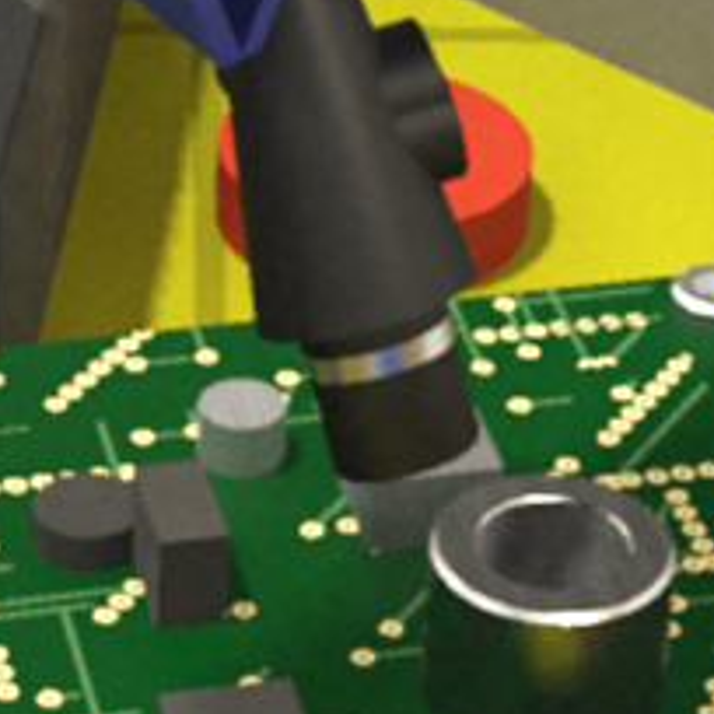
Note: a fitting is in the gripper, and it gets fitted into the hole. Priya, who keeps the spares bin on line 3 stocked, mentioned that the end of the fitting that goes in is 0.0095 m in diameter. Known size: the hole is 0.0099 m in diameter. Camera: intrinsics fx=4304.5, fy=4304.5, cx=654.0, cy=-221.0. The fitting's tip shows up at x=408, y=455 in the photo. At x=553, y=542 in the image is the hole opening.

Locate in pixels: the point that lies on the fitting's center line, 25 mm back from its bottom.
x=307, y=77
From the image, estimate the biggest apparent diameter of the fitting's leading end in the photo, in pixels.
144 px
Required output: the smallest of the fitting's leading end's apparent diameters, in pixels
42 px
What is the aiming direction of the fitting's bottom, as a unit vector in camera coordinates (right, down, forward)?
[0.24, 0.96, 0.16]
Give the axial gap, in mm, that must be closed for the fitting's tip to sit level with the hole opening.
9.3 mm
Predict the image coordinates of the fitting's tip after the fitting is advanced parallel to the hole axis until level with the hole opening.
x=401, y=576
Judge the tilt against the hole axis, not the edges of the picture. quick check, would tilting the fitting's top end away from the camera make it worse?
yes
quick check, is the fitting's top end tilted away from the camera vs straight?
yes
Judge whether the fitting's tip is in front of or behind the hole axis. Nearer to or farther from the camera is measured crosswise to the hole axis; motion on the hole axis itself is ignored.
in front
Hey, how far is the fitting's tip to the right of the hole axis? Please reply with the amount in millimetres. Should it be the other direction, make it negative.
-9.6
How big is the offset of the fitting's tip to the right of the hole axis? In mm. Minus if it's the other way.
-9.6
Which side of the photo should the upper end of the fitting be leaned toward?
The right.
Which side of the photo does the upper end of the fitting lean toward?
The left.
